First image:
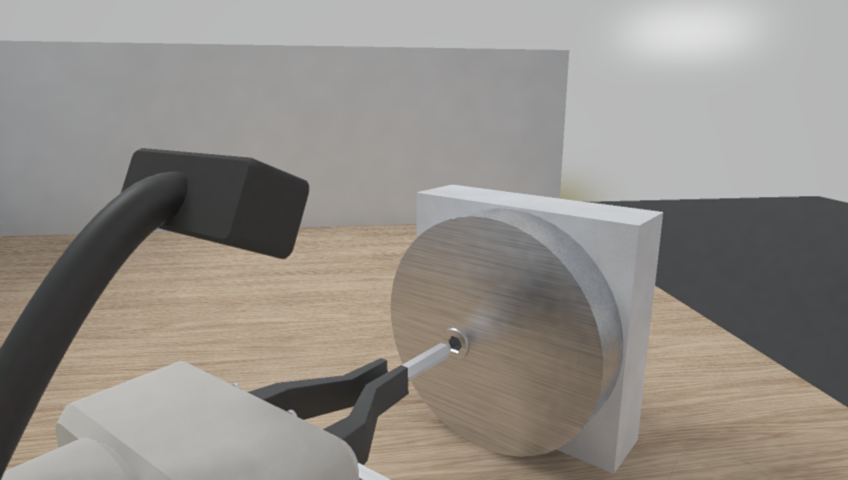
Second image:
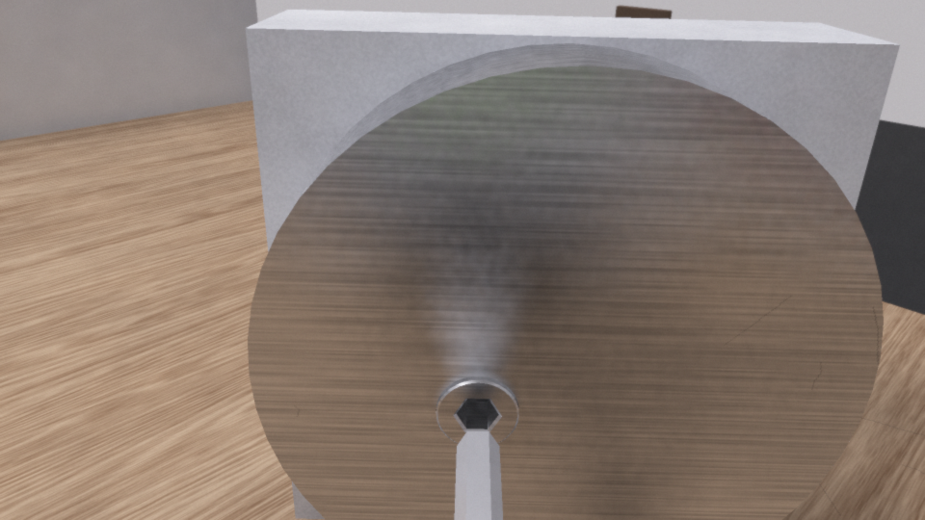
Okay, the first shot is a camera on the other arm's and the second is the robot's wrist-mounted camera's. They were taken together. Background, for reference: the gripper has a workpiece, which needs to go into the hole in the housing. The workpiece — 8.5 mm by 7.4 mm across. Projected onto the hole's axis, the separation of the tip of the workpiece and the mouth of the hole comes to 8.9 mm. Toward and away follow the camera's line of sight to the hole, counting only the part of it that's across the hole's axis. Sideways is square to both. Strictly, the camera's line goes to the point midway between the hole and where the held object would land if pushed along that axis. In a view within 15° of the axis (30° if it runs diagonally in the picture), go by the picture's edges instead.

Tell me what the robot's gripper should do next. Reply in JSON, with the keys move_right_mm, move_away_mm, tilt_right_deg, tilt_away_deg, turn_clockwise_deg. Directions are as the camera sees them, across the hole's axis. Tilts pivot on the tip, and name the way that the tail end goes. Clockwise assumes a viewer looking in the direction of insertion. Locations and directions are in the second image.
{"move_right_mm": 0.0, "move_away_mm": -0.1, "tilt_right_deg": 0, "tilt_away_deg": 0, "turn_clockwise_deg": 2}
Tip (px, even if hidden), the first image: (444, 350)
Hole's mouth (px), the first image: (454, 344)
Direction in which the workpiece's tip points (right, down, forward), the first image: [0.62, -0.20, 0.76]
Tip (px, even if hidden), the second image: (478, 444)
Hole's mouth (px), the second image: (477, 415)
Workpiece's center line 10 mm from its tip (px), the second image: (478, 479)
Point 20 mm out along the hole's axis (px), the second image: (478, 483)
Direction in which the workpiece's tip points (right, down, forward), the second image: [0.01, -0.42, 0.91]
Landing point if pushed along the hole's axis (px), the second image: (477, 416)
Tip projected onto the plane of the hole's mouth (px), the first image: (454, 344)

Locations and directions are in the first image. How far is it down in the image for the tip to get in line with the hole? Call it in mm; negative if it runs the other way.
-0.1
